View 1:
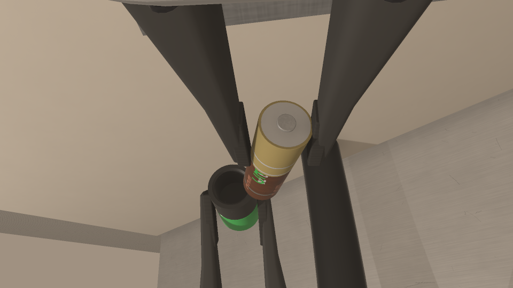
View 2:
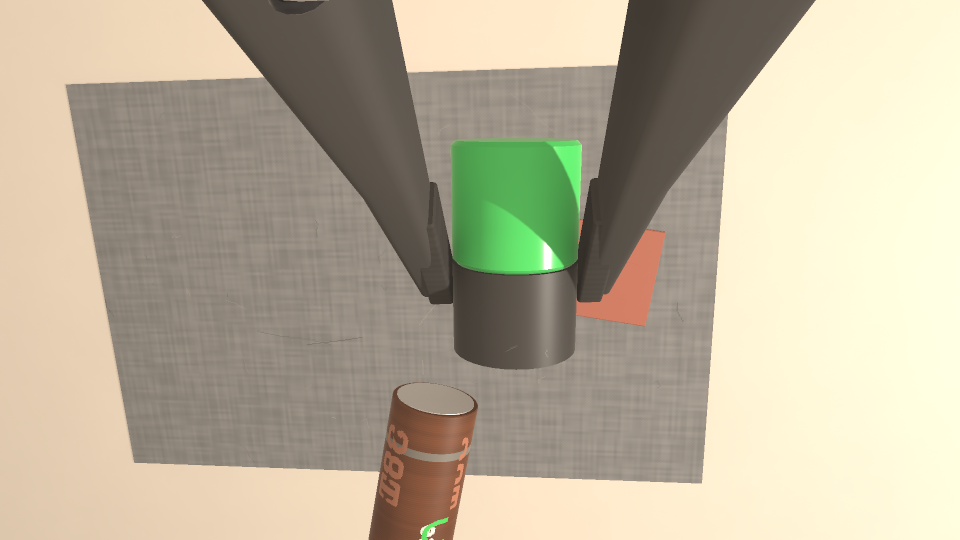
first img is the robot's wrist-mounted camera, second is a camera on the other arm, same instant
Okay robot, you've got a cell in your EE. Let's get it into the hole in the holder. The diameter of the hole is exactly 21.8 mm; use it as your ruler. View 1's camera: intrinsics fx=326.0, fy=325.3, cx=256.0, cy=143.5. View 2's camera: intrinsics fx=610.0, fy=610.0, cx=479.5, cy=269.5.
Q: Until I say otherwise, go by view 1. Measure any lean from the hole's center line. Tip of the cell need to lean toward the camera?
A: Yes
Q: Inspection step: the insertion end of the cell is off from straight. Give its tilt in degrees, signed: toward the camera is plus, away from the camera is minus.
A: -8°
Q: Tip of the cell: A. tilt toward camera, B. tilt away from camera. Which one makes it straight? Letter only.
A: A
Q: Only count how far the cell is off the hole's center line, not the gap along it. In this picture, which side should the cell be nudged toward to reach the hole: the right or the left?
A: It should be nudged toward the left.
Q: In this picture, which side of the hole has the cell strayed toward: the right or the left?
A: It has strayed toward the right.
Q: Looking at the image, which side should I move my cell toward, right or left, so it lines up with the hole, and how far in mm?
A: Left, 18 mm
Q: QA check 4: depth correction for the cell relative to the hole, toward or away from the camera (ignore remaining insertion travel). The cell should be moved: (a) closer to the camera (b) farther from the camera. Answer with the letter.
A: b
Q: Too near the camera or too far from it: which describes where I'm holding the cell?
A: Too near the camera.
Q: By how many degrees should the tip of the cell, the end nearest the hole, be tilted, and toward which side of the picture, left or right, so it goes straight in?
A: 9° to the right
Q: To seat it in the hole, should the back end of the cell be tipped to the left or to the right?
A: left
